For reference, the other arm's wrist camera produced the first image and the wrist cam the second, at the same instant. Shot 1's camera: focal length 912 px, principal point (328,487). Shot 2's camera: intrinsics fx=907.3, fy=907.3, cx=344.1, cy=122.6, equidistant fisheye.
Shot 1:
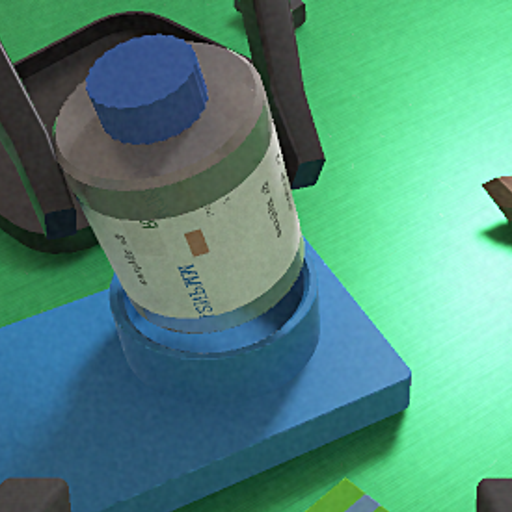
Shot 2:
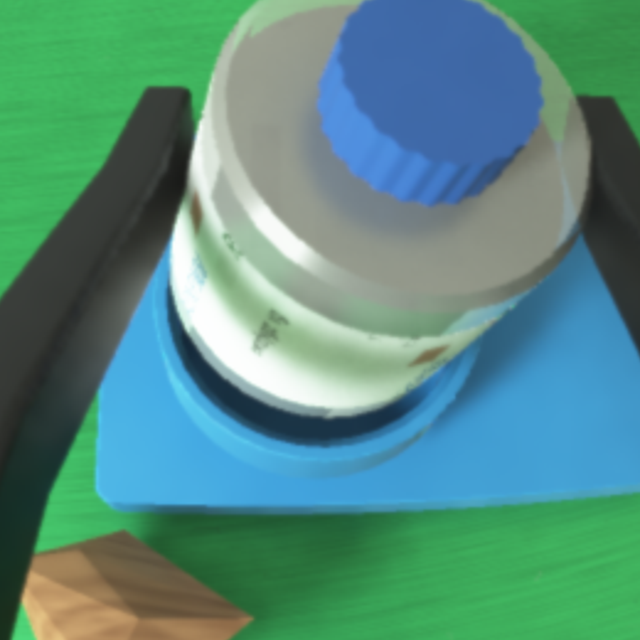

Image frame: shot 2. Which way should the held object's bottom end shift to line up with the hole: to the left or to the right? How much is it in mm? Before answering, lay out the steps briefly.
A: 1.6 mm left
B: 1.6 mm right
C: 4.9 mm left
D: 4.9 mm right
Lower end at (318,274), hole at (321,296)
Gap along the axis ≈ 8.5 mm
Pushed straight in, it lands at (315,289)
Its miss has a component of 7.2 px to the left
Scale that way ≈ 4.48 px/mm
Offset = 7.2 / 4.48 = 1.6 mm
Answer: B
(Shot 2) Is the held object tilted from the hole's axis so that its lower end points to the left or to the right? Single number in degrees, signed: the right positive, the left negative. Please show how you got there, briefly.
Lower end at (318,274)
50 mm back along its center line: (388,161)
If it were straight, that would be at (341,160)
The difference has a component of 46.2 px to the right
At about 5.97 px/mm, that's 46.2 / 5.97 = 7.7 mm
Its back end leans asin(7.7 / 50) = 9° that way, so its lower end points to the left
Answer: -9
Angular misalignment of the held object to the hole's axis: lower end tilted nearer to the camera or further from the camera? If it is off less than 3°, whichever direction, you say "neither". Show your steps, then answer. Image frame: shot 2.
Lower end at (318,274)
50 mm back along its center line: (388,161)
If it were straight, that would be at (341,160)
The difference has a component of 11.0 px further from the camera
At about 5.14 px/mm, that's 11.0 / 5.14 = 2.1 mm
Its back end leans asin(2.1 / 50) = 2° that way, so its lower end points nearer to the camera
Answer: neither
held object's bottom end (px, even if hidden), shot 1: (215,265)
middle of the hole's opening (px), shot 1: (213,282)
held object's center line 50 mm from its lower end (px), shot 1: (170,149)
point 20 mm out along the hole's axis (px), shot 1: (205,238)
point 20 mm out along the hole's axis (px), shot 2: (329,260)
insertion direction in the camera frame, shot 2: [-0.10, 0.53, 0.84]
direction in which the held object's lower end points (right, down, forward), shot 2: [-0.26, 0.52, 0.81]
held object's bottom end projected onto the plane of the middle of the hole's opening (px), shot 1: (218,284)
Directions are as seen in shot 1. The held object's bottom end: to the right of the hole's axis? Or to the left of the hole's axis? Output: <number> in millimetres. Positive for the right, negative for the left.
1.7
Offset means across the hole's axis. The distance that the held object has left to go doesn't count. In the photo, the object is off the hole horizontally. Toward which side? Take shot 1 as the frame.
The right side
